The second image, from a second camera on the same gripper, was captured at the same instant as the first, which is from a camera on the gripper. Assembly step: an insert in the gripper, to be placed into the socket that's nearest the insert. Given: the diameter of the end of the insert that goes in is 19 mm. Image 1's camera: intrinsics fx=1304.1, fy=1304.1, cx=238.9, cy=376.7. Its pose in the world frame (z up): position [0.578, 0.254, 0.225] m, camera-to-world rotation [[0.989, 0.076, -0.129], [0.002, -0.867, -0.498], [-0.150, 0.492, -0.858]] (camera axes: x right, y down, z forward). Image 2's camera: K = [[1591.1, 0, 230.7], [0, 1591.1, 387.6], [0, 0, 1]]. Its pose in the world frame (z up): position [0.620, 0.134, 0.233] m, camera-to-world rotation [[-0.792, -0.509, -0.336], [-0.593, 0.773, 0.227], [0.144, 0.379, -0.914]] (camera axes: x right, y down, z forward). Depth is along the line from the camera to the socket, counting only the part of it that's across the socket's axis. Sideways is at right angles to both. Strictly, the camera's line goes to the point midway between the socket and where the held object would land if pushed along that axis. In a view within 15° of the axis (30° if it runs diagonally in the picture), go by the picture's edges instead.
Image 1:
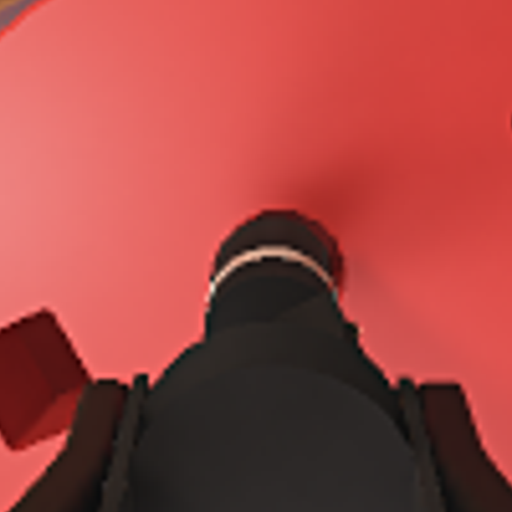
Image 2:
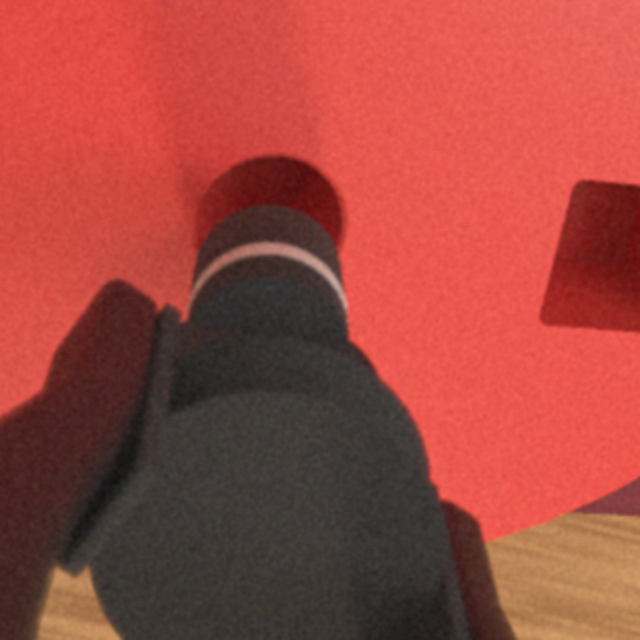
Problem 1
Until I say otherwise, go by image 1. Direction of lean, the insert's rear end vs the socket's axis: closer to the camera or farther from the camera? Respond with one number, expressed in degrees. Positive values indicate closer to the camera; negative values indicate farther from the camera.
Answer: 5
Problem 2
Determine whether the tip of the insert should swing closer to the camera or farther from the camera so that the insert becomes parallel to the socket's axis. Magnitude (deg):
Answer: Closer, 5 degrees
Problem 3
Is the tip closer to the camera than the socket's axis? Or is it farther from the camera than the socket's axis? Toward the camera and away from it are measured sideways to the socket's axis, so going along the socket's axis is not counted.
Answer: Closer
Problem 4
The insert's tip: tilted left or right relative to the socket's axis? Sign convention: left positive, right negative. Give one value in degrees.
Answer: 9
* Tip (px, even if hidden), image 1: x=272, y=274
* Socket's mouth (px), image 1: x=282, y=271
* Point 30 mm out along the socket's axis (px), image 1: x=246, y=340
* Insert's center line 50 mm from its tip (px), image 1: x=272, y=408
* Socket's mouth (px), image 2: x=269, y=228
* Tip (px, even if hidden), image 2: x=267, y=274
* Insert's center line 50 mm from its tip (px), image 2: x=266, y=440
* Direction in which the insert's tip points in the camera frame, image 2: [0.02, -0.40, 0.92]
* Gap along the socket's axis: 9.5 mm
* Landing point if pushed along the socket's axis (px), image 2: x=257, y=244
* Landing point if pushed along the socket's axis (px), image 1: x=283, y=254
